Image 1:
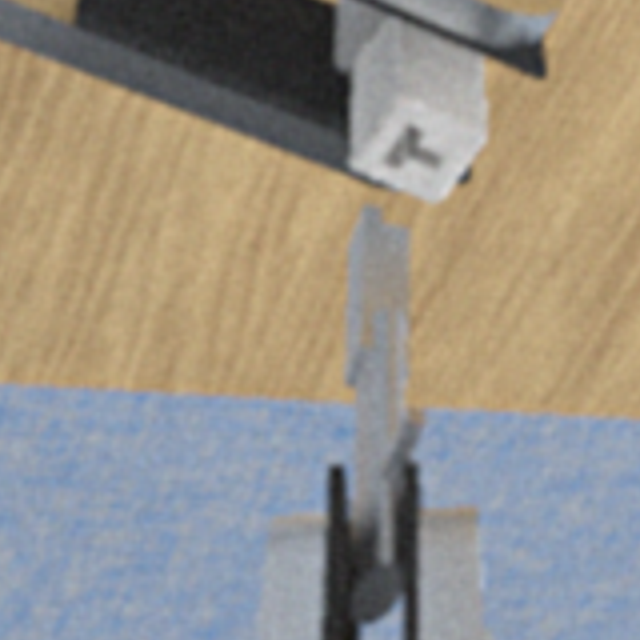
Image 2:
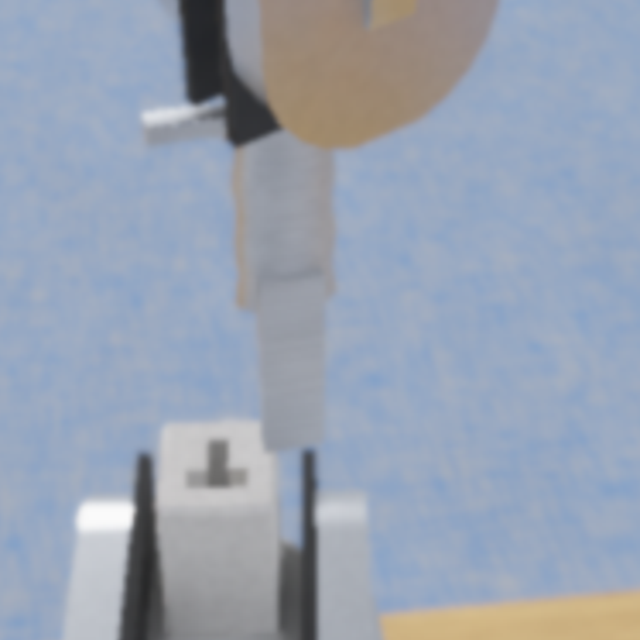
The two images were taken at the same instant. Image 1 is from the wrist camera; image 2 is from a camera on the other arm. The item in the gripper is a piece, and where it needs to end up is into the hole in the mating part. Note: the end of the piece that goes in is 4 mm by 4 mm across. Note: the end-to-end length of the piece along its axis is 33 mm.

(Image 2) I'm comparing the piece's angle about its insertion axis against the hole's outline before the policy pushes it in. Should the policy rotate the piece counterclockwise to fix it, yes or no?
No.

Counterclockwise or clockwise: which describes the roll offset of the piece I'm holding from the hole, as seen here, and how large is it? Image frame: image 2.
Counterclockwise, 12°.

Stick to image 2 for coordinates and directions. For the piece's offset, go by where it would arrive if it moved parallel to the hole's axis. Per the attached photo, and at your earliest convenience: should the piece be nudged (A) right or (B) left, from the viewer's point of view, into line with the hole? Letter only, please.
B

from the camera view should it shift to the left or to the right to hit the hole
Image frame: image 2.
to the left

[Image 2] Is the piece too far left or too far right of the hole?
right

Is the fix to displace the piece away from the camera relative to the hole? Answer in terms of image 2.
Yes
